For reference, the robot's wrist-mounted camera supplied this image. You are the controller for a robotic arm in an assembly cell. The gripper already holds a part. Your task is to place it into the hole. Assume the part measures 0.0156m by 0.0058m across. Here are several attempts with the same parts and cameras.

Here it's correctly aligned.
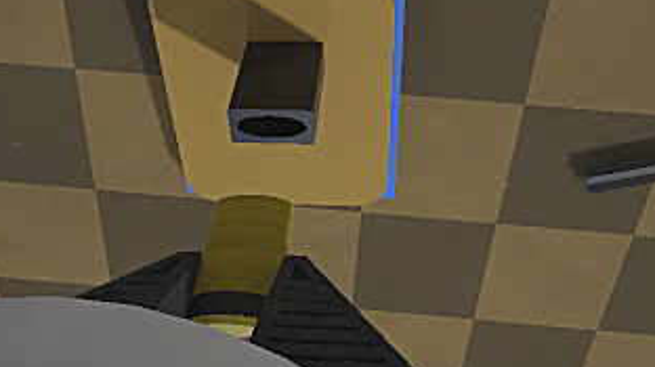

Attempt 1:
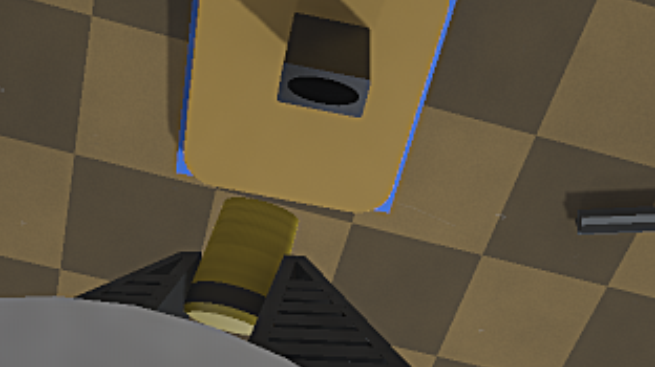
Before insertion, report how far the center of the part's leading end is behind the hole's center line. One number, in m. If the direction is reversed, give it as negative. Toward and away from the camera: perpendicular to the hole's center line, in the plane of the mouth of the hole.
+0.016
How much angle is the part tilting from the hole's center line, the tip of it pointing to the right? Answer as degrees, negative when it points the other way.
+4
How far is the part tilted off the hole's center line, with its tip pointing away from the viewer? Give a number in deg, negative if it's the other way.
-2
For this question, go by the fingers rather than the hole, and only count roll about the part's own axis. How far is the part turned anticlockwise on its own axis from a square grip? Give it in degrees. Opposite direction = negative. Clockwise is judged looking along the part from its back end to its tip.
-15
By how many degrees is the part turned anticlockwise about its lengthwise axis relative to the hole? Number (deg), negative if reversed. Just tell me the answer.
-3
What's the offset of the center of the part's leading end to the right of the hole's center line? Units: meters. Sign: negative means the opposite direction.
-0.009
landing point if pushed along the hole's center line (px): (275, 145)

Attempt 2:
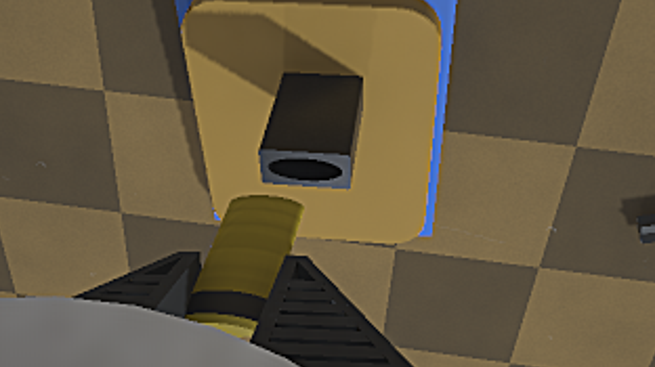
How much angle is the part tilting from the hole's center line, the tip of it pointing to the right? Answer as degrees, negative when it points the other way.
+4
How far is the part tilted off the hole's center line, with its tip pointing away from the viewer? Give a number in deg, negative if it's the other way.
-1
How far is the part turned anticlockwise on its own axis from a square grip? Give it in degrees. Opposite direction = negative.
+5
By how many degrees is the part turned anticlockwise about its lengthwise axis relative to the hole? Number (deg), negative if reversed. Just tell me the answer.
+5
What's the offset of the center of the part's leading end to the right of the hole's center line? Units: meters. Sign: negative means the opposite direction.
-0.006
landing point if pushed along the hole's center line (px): (278, 165)

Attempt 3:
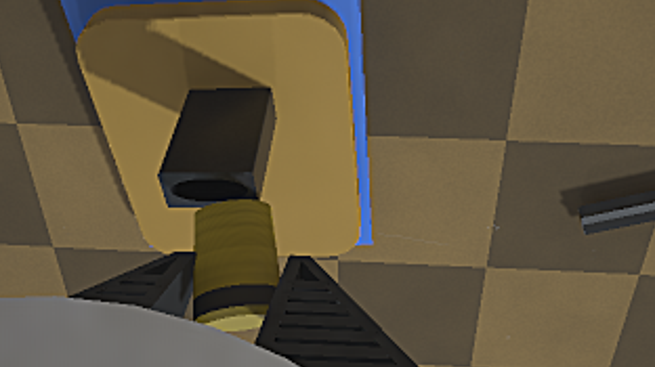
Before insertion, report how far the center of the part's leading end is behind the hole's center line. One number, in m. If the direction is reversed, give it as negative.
+0.002
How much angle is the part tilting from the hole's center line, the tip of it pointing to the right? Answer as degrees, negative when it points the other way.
-10
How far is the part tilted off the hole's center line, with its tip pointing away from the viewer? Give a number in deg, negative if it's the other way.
+10
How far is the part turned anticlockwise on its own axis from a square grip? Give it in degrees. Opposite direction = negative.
+1
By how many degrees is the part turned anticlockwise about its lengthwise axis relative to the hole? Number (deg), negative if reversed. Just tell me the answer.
-3
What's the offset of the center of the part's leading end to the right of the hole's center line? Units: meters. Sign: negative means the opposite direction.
+0.005
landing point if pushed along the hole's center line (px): (233, 202)

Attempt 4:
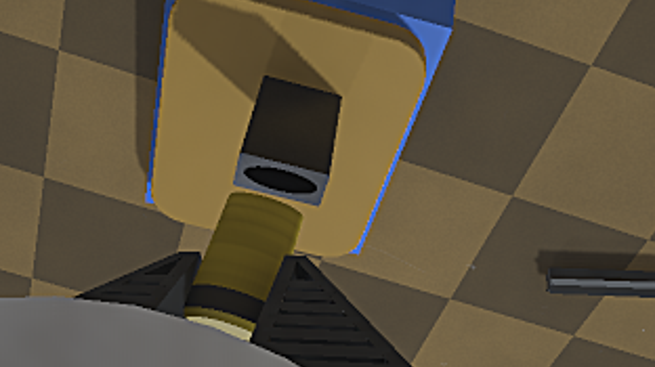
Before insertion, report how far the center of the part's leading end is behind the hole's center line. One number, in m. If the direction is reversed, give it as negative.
-0.001
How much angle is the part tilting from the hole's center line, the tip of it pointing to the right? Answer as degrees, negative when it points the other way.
+4
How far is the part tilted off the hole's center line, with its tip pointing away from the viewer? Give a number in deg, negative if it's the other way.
0
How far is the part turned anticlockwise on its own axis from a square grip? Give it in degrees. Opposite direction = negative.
-16
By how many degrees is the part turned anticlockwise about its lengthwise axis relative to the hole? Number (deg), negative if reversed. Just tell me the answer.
-1
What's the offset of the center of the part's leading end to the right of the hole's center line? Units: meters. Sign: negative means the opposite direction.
-0.002
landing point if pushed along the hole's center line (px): (274, 173)

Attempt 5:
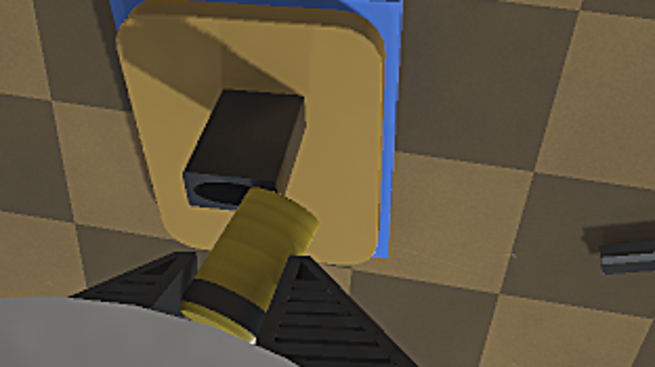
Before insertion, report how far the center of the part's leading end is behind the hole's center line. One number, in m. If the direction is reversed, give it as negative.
-0.004
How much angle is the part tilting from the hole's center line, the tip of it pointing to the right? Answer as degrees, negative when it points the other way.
+9
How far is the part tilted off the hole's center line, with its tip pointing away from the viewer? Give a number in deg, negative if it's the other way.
-4
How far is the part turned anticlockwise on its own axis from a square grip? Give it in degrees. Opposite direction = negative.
-20
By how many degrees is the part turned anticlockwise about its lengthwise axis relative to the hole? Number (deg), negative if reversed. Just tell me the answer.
-20
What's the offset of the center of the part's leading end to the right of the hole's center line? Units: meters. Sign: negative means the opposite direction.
+0.011
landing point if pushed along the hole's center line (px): (287, 199)

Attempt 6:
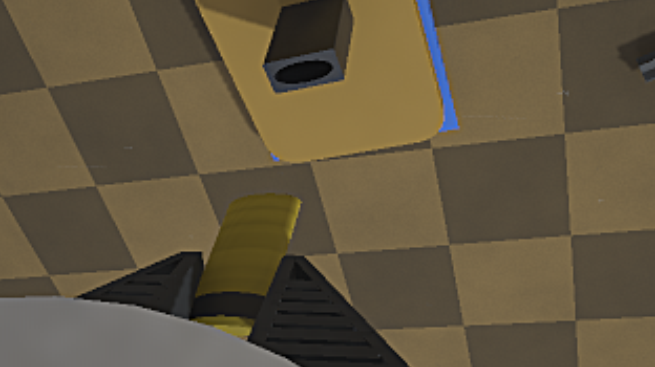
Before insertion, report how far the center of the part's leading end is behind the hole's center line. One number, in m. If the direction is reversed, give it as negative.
-0.004
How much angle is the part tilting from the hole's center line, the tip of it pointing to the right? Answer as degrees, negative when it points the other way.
+4
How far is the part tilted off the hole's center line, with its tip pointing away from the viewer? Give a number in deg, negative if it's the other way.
-2
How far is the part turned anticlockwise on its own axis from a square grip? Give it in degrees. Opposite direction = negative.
+16
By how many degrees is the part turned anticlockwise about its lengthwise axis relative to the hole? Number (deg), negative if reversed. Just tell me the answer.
-1
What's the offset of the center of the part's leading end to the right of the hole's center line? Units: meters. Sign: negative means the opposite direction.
-0.001
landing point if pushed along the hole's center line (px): (301, 58)

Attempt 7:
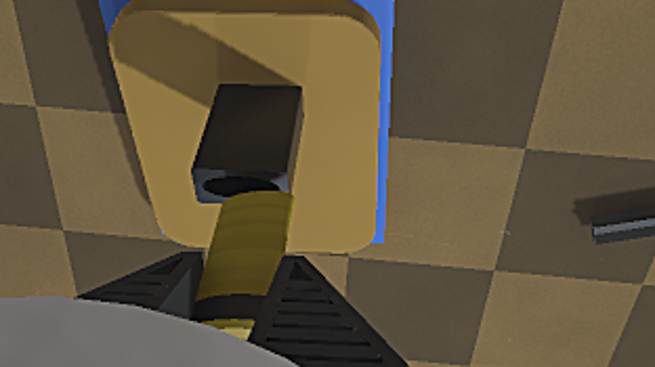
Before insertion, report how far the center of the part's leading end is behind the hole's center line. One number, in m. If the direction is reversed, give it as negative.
-0.001
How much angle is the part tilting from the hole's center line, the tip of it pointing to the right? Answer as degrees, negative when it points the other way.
+1
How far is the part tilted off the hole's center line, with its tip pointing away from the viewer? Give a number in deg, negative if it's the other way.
-4
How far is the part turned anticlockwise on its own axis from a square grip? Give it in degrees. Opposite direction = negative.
+15
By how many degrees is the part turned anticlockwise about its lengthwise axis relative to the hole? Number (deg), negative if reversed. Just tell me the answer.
+15
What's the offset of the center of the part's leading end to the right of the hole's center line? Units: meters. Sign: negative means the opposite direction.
+0.004
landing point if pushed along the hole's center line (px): (260, 188)
